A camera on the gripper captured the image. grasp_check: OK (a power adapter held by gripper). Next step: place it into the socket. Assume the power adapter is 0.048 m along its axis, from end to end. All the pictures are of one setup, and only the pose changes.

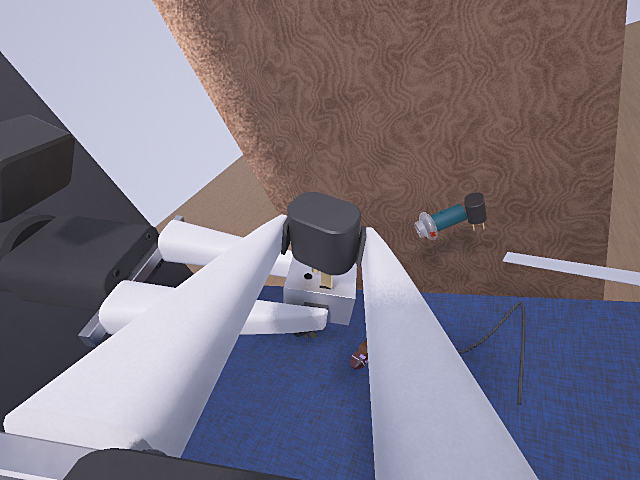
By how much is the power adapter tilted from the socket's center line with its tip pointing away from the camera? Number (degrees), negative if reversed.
5

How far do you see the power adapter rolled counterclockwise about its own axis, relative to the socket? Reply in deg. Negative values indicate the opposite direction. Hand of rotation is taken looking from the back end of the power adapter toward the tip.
-23
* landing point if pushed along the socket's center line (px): [323, 279]

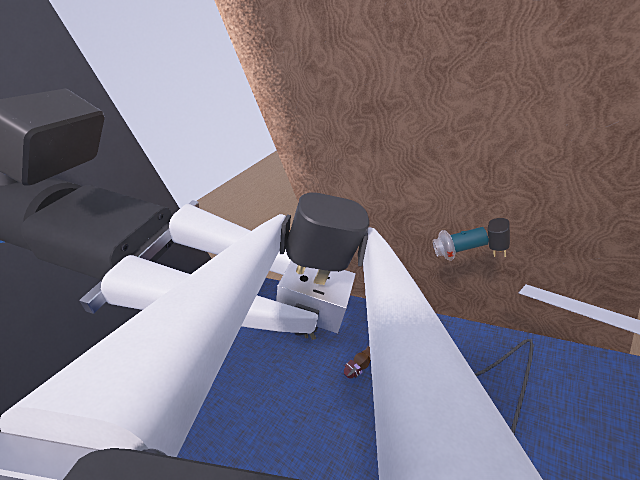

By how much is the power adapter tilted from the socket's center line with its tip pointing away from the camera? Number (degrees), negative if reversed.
1

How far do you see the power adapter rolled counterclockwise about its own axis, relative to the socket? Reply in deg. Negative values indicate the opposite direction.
19
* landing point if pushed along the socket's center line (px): [308, 281]

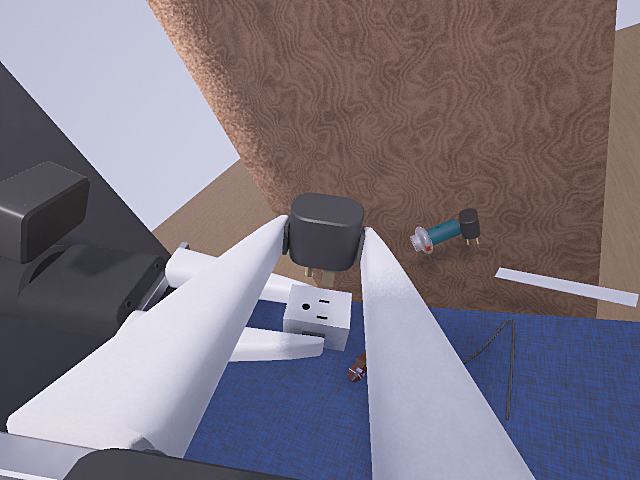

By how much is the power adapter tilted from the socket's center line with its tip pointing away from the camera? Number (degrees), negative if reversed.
0

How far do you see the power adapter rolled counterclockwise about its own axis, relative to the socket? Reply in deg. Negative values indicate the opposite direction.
0
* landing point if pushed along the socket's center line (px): [315, 308]
